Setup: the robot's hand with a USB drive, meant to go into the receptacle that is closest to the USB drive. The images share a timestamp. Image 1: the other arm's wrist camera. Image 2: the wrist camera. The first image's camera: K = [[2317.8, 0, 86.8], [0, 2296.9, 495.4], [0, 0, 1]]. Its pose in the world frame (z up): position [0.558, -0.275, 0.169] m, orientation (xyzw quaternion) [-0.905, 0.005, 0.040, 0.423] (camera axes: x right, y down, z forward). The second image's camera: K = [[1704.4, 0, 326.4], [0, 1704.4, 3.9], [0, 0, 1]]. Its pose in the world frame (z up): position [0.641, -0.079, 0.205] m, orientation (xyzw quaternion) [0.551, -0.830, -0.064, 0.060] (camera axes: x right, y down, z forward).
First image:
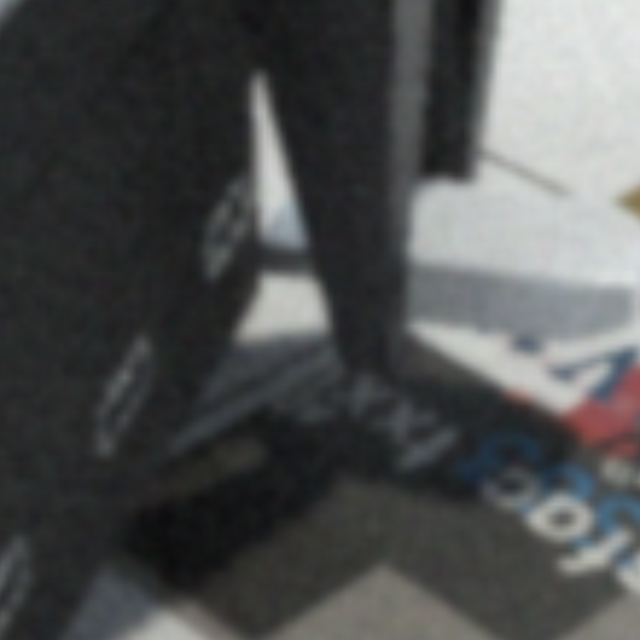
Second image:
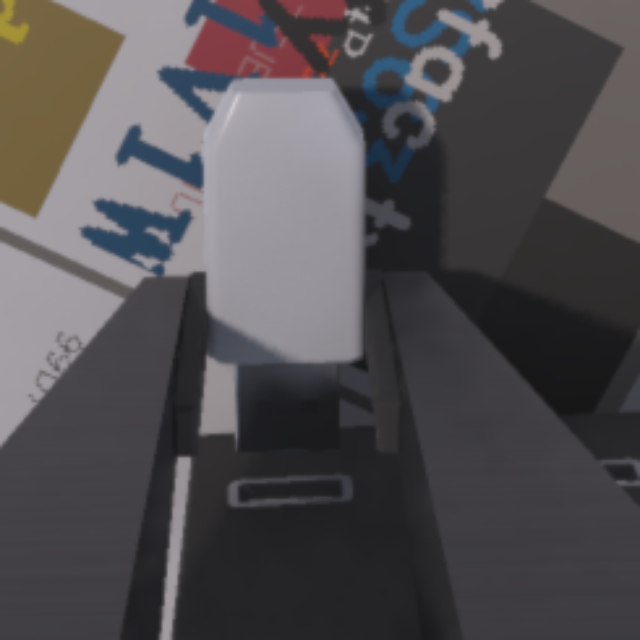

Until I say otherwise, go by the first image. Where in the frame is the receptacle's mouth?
(228, 224)

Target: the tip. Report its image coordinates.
(275, 231)

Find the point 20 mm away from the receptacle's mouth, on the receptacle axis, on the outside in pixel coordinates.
(393, 248)

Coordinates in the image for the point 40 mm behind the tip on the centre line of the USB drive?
(617, 275)

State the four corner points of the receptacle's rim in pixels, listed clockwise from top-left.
(244, 179), (245, 213), (212, 269), (210, 235)

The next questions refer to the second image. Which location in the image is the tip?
(288, 443)

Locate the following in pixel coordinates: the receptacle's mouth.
(290, 490)

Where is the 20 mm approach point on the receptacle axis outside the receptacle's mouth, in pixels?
(282, 328)

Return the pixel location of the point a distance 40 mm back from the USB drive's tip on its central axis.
(283, 112)

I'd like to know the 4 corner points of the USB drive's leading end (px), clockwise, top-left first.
(236, 435), (338, 433), (340, 451), (235, 453)

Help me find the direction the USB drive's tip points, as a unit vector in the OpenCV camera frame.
[0.01, 0.98, 0.22]

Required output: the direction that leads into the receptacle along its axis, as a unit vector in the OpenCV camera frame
[0.04, 0.98, 0.17]

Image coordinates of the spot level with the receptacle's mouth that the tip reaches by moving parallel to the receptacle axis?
(290, 490)

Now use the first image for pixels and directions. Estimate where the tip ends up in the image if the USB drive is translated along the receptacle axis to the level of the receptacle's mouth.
(228, 224)

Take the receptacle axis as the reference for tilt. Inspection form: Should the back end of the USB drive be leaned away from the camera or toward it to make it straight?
The back end should be leaned 3° away from the camera.

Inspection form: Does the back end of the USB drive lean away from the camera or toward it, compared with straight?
The back end leans 3° toward the camera.
